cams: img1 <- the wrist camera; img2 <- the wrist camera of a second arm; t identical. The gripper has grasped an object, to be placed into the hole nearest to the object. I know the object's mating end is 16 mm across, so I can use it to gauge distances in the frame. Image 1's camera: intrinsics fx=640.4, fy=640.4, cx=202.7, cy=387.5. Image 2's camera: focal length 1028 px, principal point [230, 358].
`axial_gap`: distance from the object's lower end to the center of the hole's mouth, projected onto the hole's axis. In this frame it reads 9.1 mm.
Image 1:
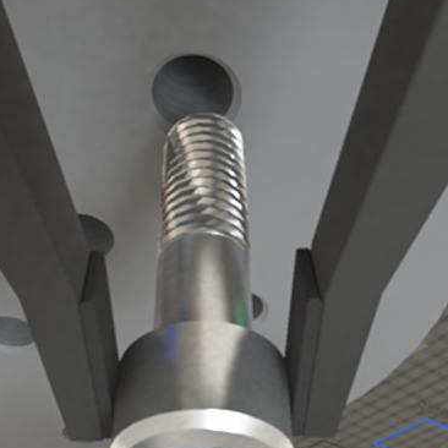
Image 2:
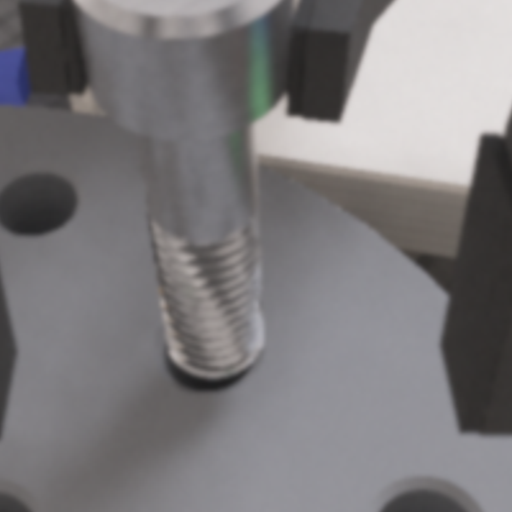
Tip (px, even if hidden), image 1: [204, 147]
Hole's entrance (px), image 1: [192, 98]
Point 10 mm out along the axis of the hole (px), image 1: [192, 131]
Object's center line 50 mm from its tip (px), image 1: [202, 347]
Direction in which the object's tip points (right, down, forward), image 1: [0.01, -0.82, 0.57]
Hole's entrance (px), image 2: [208, 347]
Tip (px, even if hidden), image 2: [214, 340]
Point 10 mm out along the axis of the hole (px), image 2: [205, 314]
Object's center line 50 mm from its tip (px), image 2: [193, 103]
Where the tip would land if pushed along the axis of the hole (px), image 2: [217, 369]
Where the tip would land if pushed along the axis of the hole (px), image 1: [204, 117]
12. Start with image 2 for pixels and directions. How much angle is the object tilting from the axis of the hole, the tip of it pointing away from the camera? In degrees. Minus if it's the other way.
-3
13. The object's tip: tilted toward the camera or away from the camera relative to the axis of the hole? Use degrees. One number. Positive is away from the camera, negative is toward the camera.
-3
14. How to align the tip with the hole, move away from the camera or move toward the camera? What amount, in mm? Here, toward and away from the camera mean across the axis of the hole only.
Away, 4.7 mm
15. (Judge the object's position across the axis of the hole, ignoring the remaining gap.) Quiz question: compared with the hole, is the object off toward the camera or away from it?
Toward it
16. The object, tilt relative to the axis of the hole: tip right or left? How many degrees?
Left, 1°
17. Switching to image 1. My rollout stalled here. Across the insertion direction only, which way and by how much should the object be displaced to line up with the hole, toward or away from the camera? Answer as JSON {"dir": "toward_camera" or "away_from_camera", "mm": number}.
{"dir": "toward_camera", "mm": 4.2}
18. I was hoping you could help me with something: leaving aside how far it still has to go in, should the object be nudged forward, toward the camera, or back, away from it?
forward
